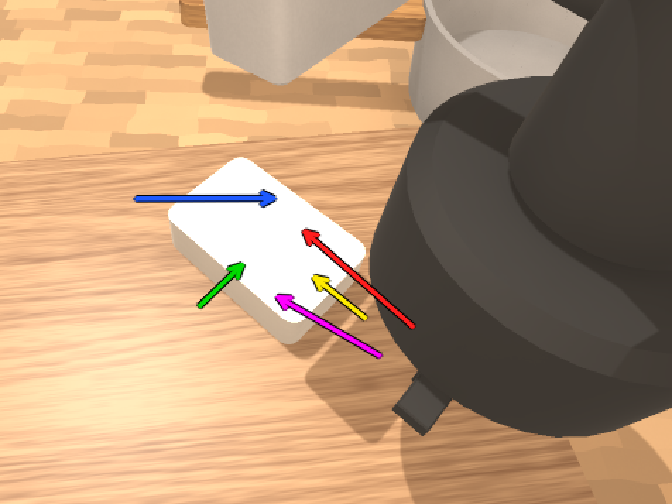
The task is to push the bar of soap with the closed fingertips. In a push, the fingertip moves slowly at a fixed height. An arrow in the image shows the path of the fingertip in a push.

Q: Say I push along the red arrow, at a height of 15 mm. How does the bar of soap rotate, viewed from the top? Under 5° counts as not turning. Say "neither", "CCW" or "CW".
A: CCW
